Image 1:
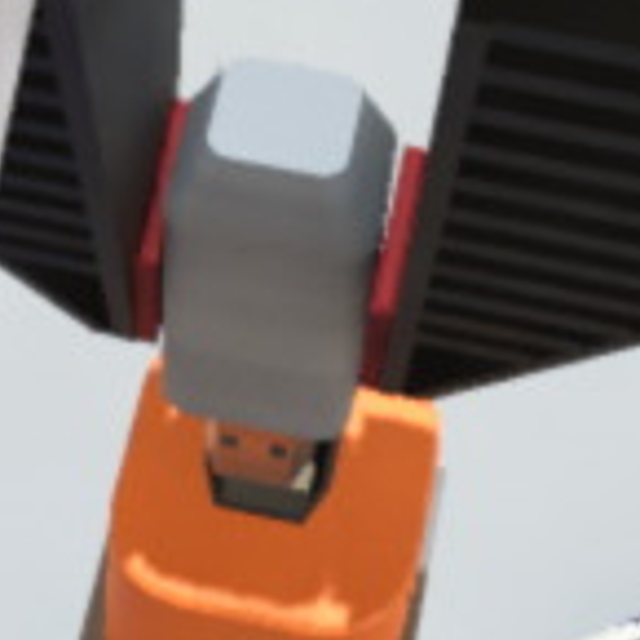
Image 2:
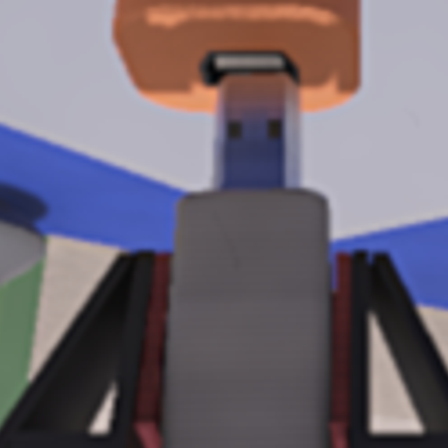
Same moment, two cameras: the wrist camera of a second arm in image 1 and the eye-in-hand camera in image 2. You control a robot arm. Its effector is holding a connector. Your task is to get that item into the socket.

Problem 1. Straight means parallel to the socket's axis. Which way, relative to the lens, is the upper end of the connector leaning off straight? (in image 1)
Toward the lens
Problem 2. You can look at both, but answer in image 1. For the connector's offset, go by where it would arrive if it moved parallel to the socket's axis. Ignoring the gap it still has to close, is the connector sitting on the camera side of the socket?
No
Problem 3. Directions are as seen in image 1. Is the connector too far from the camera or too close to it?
Too far from the camera, by 1.0 mm.
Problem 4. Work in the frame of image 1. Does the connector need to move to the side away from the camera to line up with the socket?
No
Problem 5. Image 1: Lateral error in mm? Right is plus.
-0.9 mm
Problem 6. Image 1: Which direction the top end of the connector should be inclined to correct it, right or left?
It should be inclined to the right.
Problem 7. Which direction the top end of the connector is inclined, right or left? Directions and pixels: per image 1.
It is inclined to the left.
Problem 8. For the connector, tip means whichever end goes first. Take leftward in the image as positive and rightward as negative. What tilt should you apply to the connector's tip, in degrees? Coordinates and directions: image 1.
2°
